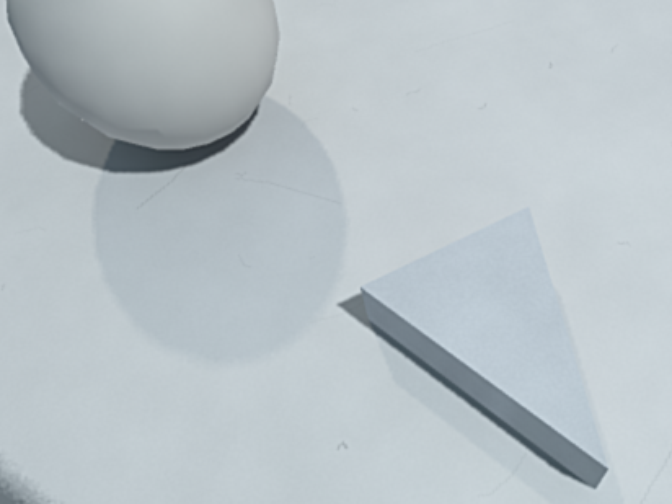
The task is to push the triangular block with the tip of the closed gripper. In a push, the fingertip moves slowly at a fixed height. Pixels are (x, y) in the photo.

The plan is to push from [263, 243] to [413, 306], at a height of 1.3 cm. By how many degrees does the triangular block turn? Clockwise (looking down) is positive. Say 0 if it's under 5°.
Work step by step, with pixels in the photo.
In the photo, it goes mostly right.
The center of mass is at [493, 327]. Projected to the push's height, it's at [494, 320].
The push's line passes below the center of mass.
Pushing right, below the center of mass, turns it counterclockwise.
Answer: -10
